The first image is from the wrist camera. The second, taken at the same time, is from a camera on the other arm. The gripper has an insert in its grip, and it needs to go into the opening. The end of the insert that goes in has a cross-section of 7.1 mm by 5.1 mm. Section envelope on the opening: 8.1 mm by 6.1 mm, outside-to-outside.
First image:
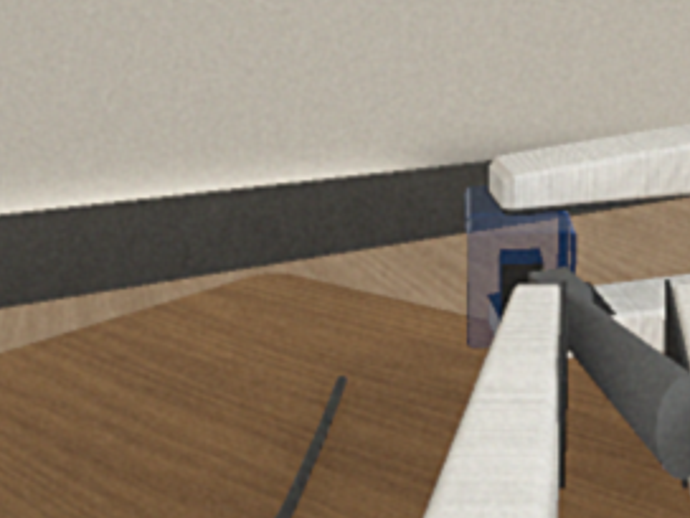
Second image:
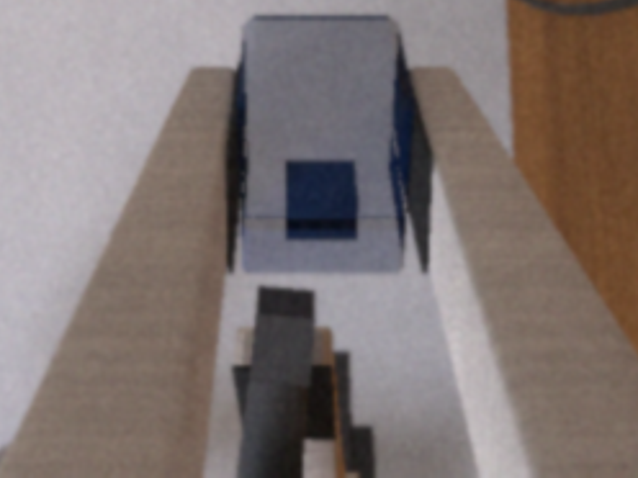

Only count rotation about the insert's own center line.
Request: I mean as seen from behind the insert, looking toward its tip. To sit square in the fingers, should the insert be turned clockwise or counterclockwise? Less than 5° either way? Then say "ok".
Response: ok
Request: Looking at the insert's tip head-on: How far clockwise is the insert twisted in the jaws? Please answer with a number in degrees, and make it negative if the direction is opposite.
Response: 1.6
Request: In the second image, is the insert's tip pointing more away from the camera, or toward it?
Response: Toward
